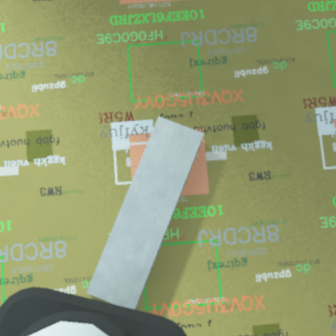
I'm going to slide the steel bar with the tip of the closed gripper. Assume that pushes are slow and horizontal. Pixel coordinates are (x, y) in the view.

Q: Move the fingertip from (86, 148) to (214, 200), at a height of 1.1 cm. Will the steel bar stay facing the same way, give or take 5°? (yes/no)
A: no
